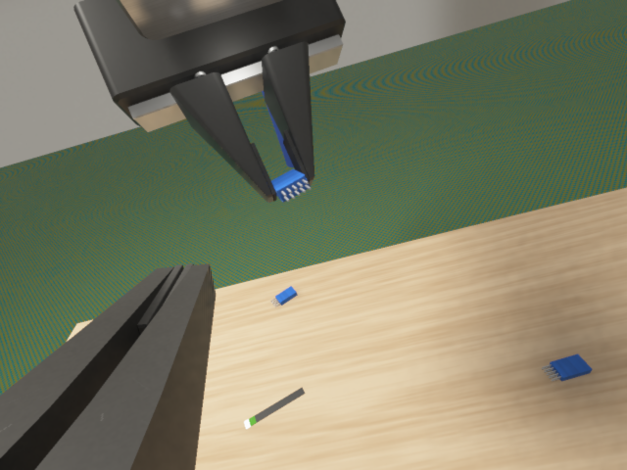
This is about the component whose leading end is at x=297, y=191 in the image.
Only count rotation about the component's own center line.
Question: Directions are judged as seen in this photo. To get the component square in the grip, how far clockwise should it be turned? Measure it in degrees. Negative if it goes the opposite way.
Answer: 7
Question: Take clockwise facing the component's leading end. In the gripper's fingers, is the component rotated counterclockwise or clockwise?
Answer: counterclockwise
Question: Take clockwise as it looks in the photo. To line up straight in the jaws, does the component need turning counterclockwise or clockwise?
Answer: clockwise
